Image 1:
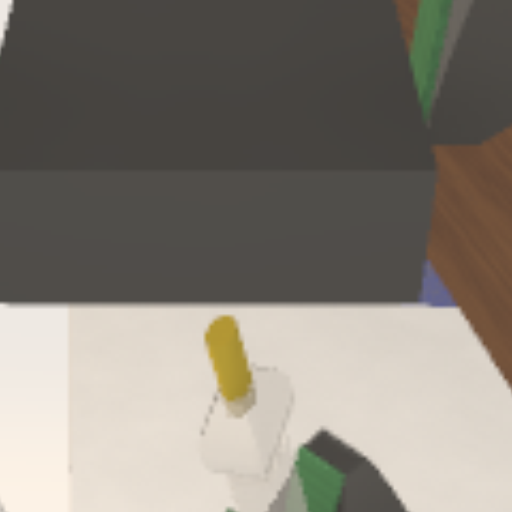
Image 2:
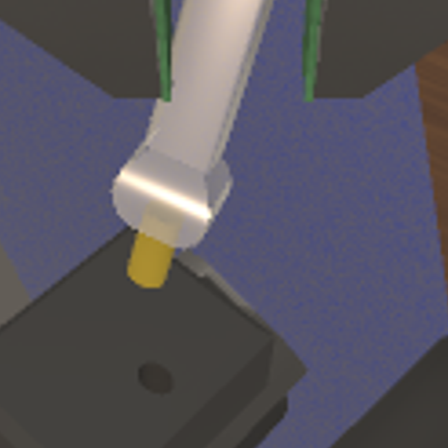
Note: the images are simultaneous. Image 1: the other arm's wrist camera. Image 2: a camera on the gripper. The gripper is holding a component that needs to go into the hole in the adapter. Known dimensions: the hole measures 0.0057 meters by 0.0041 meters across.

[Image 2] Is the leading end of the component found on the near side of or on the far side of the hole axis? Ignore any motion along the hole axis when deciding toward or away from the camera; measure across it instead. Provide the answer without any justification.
Far side
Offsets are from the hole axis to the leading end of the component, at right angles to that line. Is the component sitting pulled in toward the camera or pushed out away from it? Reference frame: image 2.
Pushed out away from the camera, 2.9 mm.
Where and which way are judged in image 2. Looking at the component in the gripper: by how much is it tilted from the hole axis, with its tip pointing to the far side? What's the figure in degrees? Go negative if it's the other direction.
-6
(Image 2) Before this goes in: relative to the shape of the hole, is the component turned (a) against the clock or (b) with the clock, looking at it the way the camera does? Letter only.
a
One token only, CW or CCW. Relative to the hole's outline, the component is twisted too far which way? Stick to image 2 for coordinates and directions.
CCW
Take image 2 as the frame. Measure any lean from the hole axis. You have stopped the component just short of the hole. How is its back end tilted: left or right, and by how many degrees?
Right, 11°
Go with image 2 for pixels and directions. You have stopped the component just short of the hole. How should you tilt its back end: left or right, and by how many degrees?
Left, 11°
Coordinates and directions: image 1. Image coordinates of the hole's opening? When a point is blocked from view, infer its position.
[211, 166]
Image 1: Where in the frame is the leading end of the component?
[220, 331]
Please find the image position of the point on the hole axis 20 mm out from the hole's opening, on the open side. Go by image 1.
[210, 313]
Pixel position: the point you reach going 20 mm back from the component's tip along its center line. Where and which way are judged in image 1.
[254, 444]
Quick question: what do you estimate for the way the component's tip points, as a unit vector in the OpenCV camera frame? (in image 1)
[-0.21, -0.74, -0.64]
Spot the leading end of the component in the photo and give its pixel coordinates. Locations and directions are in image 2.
[145, 276]
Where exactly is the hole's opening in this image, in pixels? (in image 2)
[155, 378]
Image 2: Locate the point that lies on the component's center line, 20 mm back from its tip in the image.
[180, 162]
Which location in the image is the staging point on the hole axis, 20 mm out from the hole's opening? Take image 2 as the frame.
[157, 295]
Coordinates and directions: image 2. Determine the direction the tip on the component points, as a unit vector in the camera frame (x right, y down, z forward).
[-0.25, 0.74, 0.62]
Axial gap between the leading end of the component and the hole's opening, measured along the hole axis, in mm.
19.8 mm
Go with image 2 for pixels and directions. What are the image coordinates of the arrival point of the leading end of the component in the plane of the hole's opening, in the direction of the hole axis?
[145, 359]
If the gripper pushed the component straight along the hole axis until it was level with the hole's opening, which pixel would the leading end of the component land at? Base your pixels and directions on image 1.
[222, 184]
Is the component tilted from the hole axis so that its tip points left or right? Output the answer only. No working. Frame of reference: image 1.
Left
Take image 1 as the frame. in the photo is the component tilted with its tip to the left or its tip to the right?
left
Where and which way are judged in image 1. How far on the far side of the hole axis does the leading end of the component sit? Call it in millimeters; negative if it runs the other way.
-3.1
